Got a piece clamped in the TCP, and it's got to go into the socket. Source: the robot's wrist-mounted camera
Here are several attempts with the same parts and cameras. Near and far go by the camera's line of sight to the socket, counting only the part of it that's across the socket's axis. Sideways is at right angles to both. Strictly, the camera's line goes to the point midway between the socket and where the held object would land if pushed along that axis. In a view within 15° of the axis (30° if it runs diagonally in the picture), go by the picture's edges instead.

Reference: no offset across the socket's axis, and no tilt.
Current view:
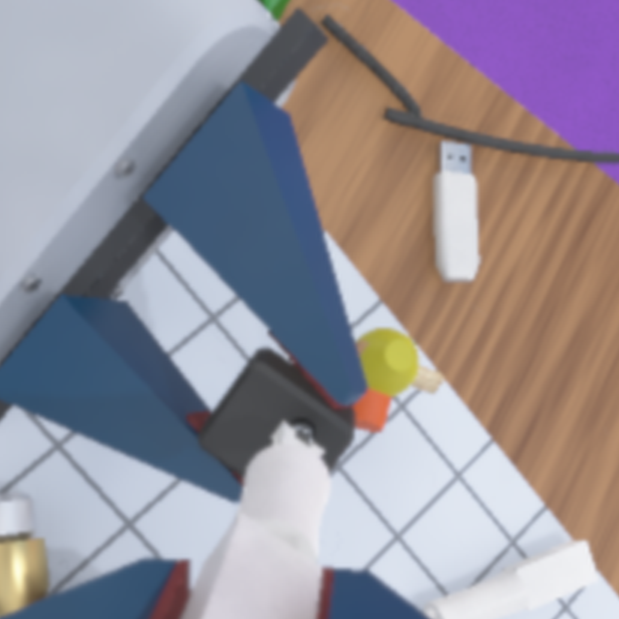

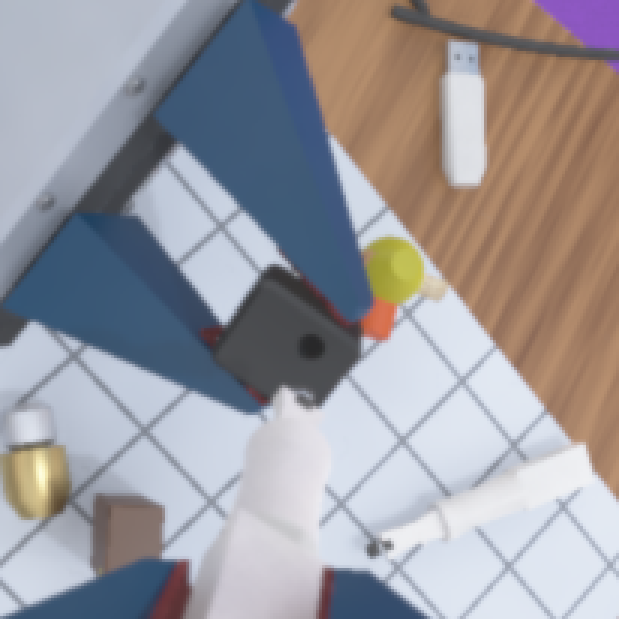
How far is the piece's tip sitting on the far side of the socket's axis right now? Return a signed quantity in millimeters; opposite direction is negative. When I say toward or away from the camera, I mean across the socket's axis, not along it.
4.3
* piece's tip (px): (301, 396)
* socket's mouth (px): (311, 346)
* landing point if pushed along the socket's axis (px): (308, 364)

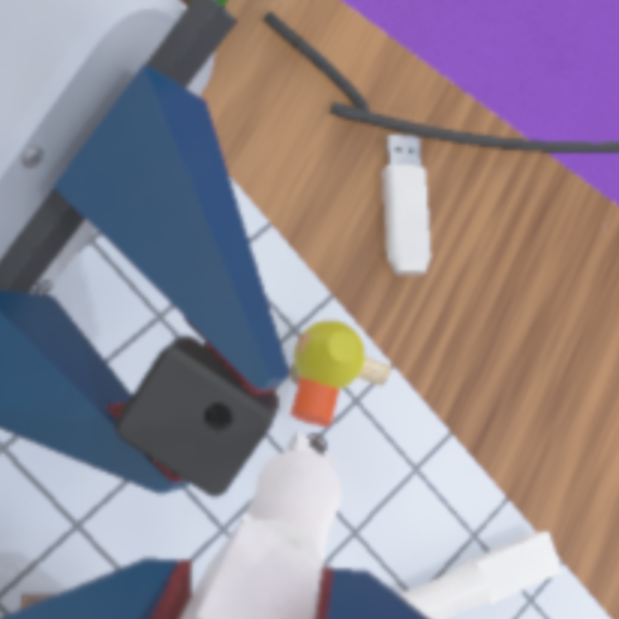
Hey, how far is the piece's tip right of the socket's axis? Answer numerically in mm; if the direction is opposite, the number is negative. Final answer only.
20.9
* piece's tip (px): (315, 445)
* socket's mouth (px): (218, 416)
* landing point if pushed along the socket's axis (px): (315, 444)

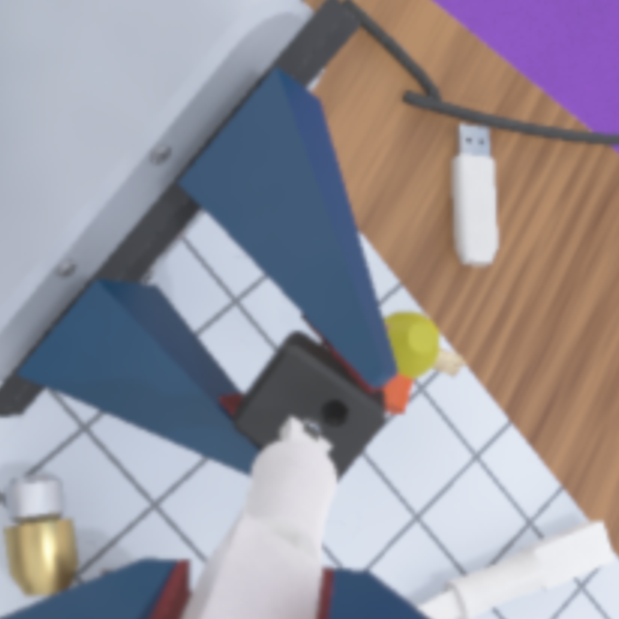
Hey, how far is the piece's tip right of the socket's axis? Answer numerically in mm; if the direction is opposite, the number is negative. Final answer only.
-4.8
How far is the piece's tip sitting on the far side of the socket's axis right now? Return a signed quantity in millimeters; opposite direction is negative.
1.9
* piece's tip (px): (308, 429)
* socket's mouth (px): (334, 413)
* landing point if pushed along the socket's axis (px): (311, 417)

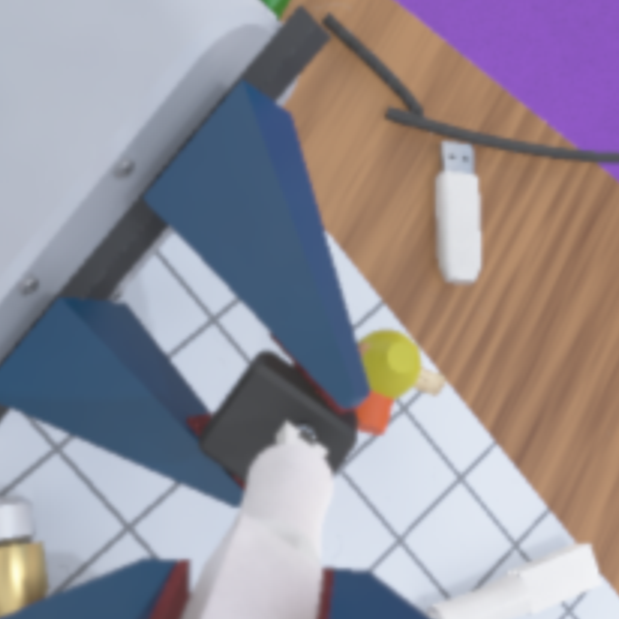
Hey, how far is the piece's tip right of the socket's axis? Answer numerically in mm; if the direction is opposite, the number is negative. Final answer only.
0.2
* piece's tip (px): (304, 435)
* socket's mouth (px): (303, 435)
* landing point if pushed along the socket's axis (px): (304, 435)

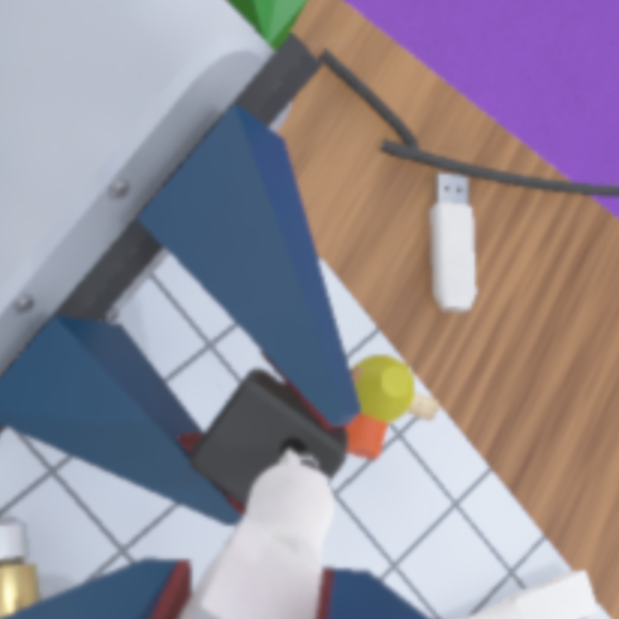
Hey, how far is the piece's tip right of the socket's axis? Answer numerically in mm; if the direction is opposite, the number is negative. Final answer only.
3.3
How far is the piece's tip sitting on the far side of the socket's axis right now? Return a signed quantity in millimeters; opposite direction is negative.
1.9
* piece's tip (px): (305, 464)
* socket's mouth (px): (293, 451)
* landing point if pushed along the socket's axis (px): (305, 464)

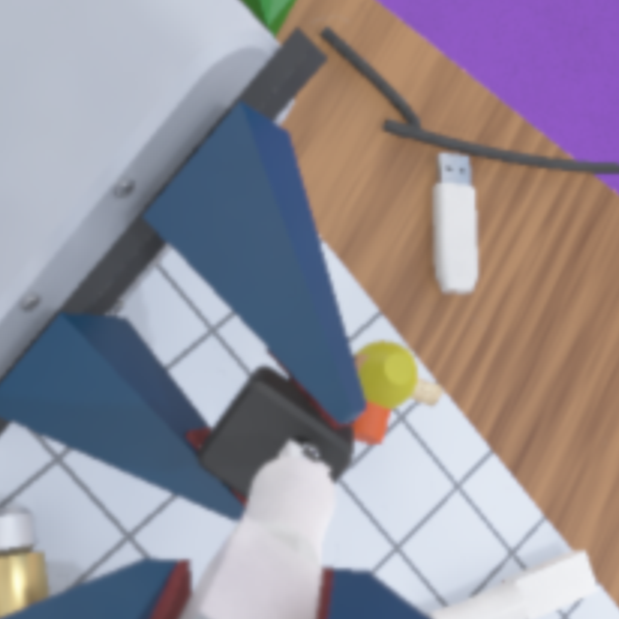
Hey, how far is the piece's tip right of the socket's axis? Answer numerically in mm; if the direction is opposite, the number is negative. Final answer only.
1.6
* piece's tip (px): (307, 454)
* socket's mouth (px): (300, 450)
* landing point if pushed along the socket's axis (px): (308, 451)

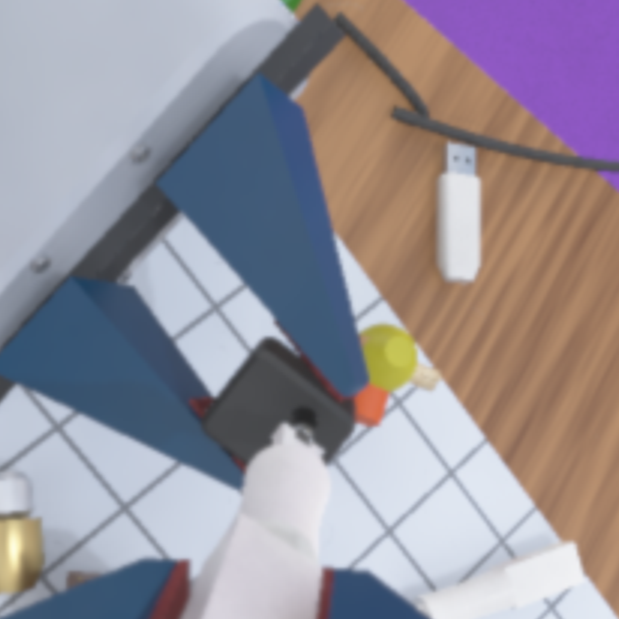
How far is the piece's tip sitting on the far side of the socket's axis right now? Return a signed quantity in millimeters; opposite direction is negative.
1.3
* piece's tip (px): (300, 435)
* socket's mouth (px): (303, 420)
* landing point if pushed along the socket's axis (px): (303, 425)
